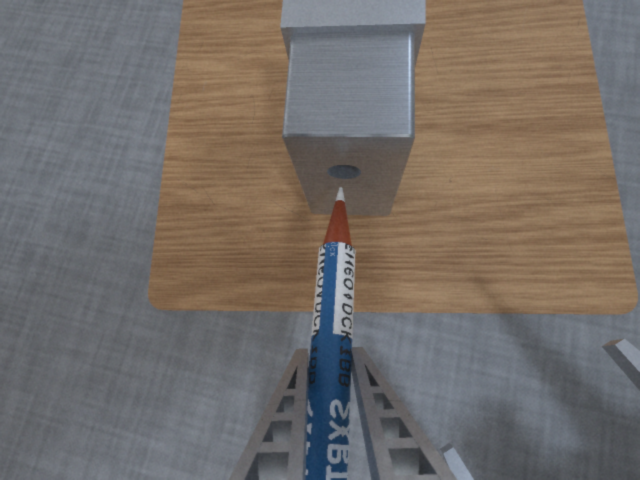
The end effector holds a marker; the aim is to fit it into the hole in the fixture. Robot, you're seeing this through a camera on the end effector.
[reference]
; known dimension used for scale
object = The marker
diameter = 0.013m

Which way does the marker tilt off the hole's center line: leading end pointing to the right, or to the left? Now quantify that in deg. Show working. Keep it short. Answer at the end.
Leading end at (340, 188)
50 mm back along its center line: (333, 312)
If it were straight, that would be at (334, 318)
The difference has a component of 1.6 px to the left
At about 2.9 px/mm, that's 1.6 / 2.9 = 0.6 mm
Its tail end leans asin(0.6 / 50) = 1° that way, so its leading end points to the right
Answer: 1° right

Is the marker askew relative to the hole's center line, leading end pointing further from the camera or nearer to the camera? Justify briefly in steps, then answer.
If it were straight, the marker would be seen about 69° from end-on
It's seen about 54° from end-on
Its tail end leans 69 - 54 = 15° nearer to the camera, so its leading end points further from the camera
Answer: Further

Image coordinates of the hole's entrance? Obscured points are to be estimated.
(344, 172)

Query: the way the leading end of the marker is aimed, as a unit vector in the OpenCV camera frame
[0.08, -0.88, 0.47]

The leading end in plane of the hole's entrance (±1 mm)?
No

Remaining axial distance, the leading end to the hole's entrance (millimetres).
7.1 mm

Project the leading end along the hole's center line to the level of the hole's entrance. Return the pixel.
(341, 171)
